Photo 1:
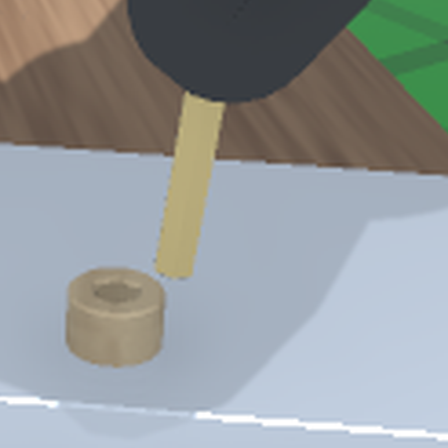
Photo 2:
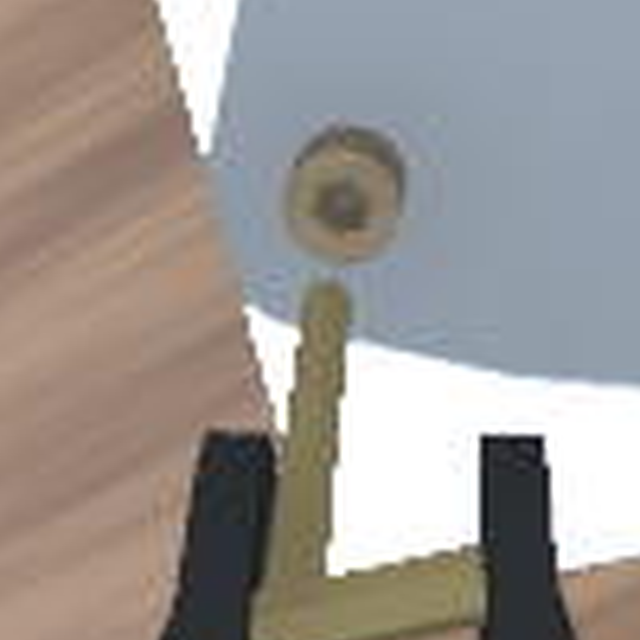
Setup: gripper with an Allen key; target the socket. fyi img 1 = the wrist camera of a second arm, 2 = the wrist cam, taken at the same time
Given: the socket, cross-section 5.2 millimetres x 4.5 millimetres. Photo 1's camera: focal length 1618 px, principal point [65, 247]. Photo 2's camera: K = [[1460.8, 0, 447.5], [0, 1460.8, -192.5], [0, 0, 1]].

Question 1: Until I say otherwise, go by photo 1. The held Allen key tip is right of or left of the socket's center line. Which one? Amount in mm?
right, 5.9 mm
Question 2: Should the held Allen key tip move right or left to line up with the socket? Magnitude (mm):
left, 5.9 mm
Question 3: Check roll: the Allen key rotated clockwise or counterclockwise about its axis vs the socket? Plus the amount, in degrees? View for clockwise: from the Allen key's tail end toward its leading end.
Unclear from this view: probably between 14° clockwise and 16° counterclockwise. I'd look again from closer, or from another side.
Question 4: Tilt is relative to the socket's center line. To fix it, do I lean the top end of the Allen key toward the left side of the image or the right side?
Left side
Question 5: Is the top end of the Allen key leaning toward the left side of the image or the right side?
Right side
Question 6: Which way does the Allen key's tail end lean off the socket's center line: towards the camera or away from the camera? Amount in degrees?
away, 2°
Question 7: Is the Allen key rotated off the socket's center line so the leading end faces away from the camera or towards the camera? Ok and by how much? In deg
towards, 2°
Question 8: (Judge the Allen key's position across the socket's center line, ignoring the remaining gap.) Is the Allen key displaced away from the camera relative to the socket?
No
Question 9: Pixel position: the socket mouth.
[116, 289]
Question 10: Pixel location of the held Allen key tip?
[173, 270]
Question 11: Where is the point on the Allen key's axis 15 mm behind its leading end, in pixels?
[197, 139]
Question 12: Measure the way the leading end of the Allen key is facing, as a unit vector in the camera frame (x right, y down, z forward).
[-0.13, 0.88, 0.45]
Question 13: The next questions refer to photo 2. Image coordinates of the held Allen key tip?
[327, 299]
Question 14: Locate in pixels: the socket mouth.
[341, 209]
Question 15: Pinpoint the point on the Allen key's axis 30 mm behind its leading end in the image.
[297, 552]
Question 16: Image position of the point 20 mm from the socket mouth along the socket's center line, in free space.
[310, 321]
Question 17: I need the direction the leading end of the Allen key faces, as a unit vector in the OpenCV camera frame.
[-0.01, -0.23, 0.97]
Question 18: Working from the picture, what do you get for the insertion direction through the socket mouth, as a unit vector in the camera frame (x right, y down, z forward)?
[0.04, -0.14, 0.99]
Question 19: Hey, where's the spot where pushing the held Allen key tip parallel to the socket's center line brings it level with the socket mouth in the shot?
[333, 277]
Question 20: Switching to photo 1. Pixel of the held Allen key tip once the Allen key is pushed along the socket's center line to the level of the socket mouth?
[170, 304]
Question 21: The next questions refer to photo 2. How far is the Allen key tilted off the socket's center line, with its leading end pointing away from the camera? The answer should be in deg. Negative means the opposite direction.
-4
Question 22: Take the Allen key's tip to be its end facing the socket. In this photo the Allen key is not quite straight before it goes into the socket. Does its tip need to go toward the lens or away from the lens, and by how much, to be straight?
Away from the lens, 4°
